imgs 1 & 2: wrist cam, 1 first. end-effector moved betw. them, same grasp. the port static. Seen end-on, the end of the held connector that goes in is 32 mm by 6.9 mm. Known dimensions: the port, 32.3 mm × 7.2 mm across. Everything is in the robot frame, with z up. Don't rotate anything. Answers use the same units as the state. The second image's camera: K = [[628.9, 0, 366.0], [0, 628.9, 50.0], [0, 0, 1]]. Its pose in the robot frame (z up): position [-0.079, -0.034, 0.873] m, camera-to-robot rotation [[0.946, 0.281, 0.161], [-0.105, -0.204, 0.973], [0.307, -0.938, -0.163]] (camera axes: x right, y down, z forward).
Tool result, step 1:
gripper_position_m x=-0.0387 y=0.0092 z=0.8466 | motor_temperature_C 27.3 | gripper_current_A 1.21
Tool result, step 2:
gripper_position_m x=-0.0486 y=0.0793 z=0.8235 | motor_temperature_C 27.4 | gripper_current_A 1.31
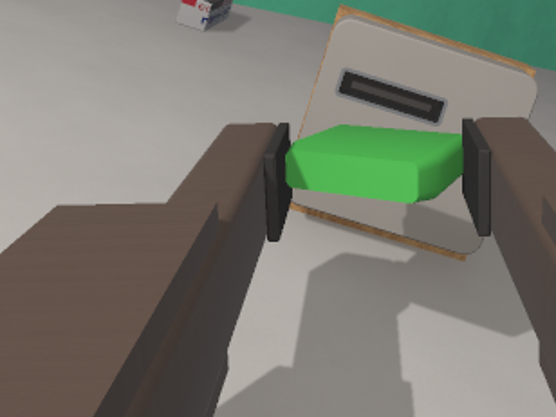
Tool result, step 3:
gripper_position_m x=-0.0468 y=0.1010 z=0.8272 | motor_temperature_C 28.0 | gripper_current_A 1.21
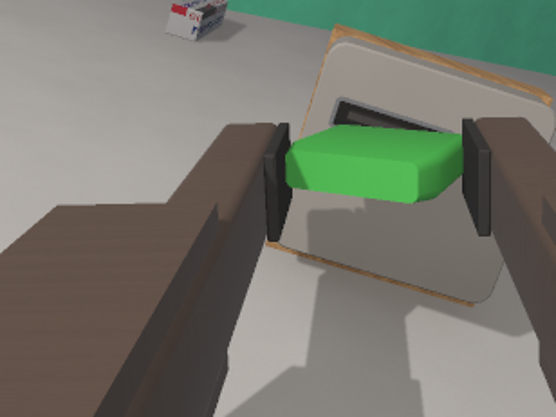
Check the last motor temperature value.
28.0 C
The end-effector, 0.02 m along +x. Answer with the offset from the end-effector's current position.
x=0.0200 y=0.0000 z=0.0000
